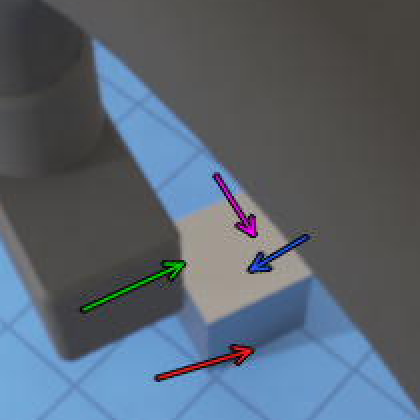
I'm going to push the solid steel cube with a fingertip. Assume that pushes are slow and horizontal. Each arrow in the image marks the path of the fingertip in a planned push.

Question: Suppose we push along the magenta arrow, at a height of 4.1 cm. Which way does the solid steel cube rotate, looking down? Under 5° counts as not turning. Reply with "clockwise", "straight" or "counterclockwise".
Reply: clockwise

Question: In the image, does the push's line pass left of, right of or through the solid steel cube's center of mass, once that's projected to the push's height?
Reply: Right of it

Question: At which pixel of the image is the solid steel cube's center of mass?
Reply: [231, 280]

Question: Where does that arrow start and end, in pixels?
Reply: From [216, 175] to [253, 234]
